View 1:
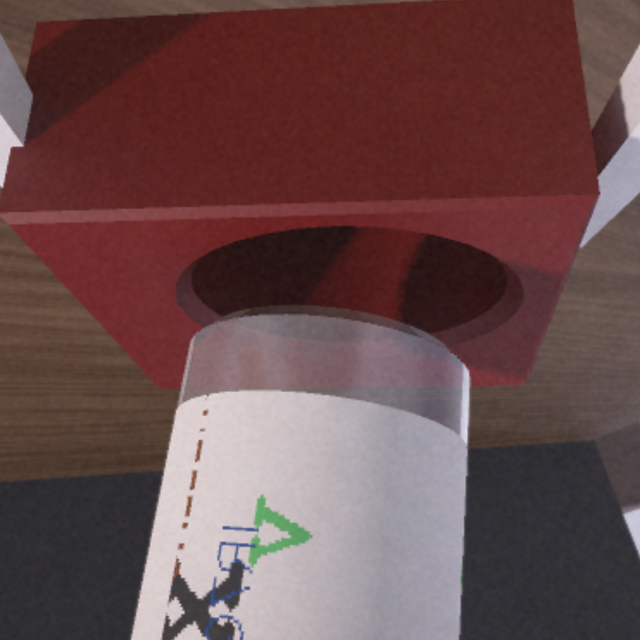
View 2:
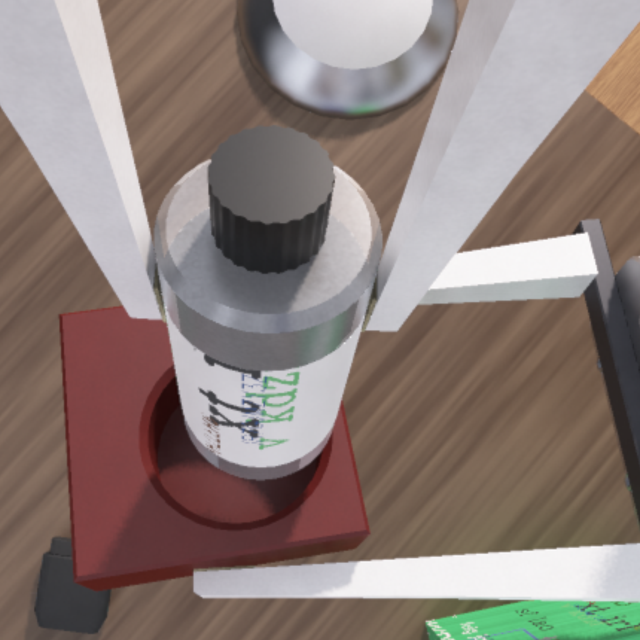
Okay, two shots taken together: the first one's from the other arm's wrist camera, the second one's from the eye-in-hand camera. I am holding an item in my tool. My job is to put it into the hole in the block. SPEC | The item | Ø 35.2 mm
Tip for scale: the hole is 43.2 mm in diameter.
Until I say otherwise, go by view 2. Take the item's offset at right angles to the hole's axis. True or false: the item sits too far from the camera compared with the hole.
True
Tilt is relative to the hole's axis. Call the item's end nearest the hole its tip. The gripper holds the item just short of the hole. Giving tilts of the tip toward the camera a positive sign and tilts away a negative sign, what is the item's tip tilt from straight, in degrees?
+6°
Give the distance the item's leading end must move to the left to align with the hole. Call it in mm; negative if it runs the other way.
5.6
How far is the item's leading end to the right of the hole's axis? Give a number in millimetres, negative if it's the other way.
5.6
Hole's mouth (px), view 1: (348, 303)
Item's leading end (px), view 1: (330, 353)
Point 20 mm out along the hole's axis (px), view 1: (347, 450)
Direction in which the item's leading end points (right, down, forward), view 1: [0.12, -0.89, 0.45]
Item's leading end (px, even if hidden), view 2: (259, 409)
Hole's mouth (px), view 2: (236, 431)
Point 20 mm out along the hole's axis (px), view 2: (234, 406)
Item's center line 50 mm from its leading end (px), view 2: (265, 297)
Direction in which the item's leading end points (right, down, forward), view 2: [-0.02, 0.49, 0.87]
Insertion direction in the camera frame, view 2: [-0.02, 0.40, 0.92]
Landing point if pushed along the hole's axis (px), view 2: (259, 420)
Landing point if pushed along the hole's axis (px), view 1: (331, 287)
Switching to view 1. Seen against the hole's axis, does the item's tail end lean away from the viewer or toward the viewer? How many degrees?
Toward, 1°
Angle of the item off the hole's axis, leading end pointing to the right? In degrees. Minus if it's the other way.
6
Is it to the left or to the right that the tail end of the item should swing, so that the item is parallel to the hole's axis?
Right
